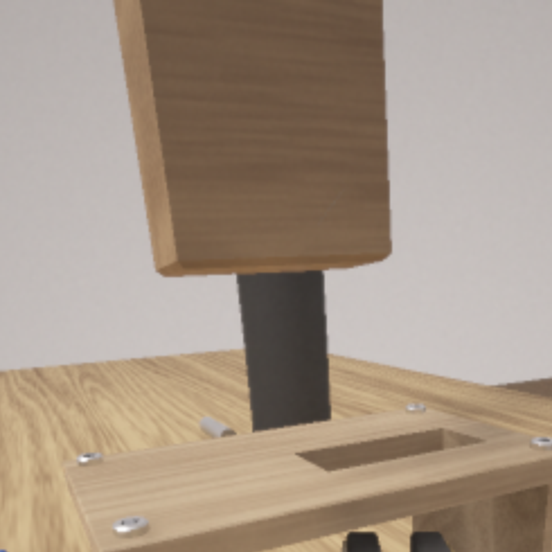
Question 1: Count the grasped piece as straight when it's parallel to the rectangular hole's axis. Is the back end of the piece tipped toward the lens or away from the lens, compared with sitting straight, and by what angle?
Away from the lens, 3°

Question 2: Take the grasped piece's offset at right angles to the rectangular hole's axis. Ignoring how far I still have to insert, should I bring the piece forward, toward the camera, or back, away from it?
I should bring it back.

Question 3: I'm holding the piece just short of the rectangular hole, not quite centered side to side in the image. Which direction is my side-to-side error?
Leftward.

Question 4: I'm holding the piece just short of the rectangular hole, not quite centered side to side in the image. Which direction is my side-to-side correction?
Rightward.

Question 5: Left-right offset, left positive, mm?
21.4 mm

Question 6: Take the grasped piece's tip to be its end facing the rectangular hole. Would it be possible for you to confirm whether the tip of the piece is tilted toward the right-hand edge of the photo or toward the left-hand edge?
It is tilted toward the right-hand edge.

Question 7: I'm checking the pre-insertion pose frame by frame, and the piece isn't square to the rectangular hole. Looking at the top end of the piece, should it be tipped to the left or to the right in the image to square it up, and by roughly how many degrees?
To the right, about 2°
